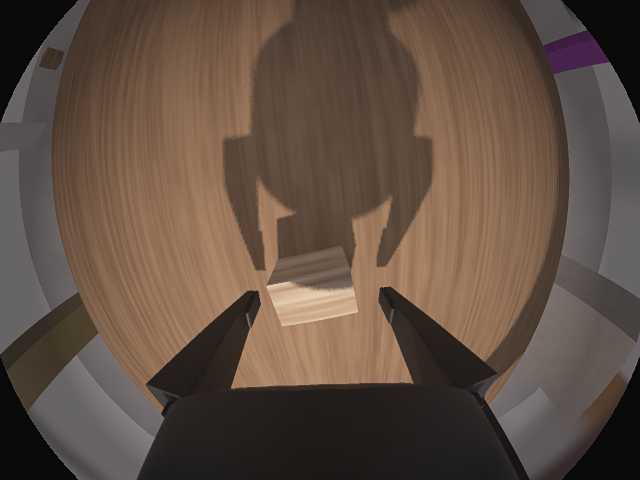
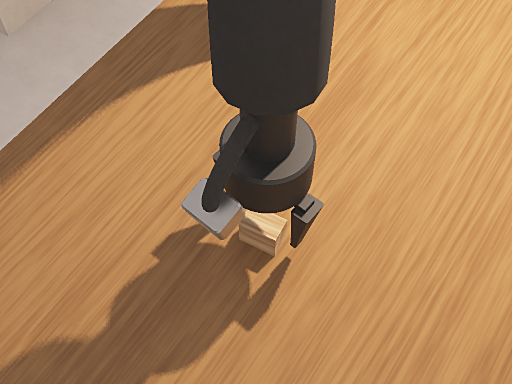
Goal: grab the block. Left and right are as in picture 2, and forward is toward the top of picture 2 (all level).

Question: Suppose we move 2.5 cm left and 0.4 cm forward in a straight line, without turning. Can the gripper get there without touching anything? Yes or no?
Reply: No
